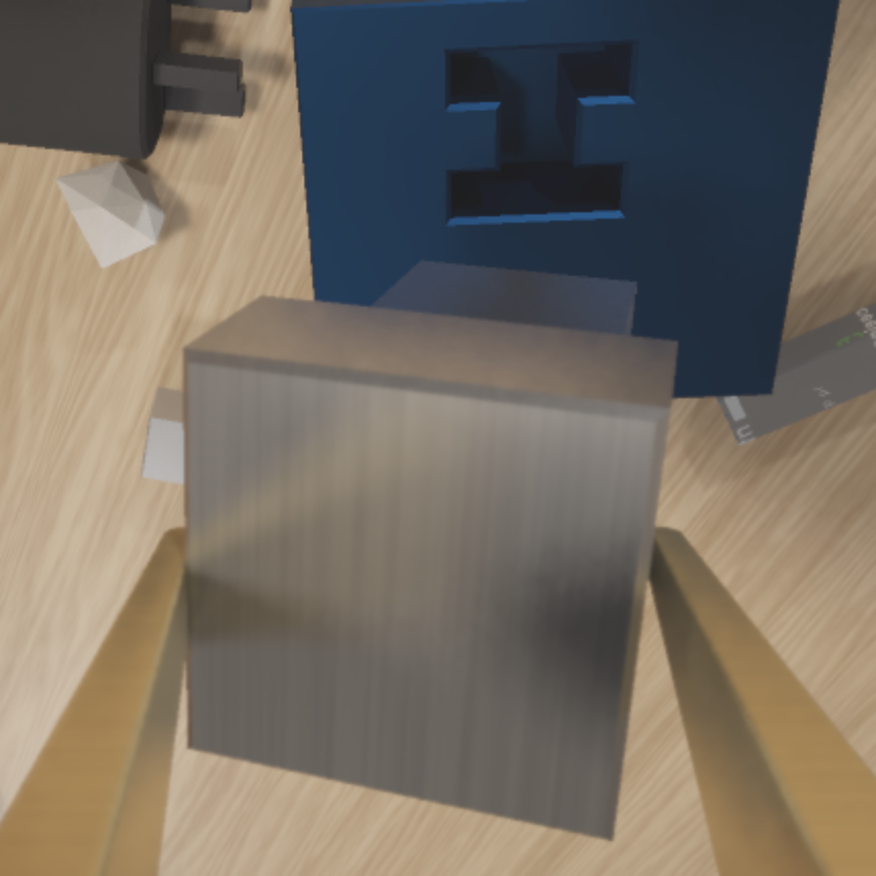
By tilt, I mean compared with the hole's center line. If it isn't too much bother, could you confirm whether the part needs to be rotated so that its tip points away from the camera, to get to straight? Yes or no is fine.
No
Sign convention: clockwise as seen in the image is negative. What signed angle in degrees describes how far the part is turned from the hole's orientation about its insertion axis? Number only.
-3
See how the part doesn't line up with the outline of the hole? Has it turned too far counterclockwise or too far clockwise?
clockwise
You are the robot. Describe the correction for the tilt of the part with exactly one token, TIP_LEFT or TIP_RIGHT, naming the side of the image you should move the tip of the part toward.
TIP_LEFT
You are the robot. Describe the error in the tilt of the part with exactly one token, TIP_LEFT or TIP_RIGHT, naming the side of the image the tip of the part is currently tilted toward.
TIP_RIGHT
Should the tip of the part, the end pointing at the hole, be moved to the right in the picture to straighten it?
No
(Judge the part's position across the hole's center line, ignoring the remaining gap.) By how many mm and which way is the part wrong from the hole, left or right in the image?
12 mm left
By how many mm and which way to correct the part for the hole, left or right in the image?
12 mm right
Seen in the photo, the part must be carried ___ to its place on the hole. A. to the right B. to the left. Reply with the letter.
A
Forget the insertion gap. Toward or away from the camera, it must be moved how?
Toward the camera
